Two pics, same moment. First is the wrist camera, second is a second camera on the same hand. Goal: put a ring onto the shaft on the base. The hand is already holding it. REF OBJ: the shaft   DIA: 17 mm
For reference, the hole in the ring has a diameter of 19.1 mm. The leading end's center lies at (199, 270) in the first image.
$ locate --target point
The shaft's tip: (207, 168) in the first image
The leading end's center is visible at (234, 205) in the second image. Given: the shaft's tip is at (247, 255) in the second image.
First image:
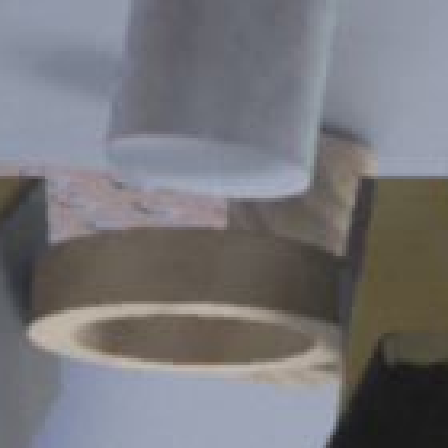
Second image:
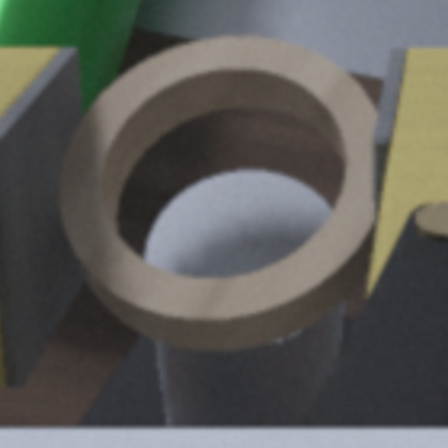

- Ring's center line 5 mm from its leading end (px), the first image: (195, 332)
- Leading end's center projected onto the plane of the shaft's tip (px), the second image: (237, 257)
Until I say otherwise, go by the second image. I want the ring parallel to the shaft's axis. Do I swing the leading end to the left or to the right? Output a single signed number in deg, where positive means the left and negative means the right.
6
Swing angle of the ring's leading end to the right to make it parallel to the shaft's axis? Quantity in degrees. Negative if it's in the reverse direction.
-6
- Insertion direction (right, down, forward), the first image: [0.10, -0.94, 0.33]
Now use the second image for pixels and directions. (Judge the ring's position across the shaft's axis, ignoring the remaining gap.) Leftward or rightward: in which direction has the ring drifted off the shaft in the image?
Leftward
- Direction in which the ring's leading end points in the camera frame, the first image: [0.00, -0.93, 0.36]
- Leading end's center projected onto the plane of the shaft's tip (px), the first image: (216, 168)
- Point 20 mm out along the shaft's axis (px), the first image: (166, 413)
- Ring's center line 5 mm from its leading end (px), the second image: (226, 173)
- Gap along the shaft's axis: 8.5 mm
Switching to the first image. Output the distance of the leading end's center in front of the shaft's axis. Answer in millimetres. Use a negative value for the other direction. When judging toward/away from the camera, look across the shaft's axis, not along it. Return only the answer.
0.4
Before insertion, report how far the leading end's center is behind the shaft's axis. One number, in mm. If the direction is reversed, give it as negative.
-0.4
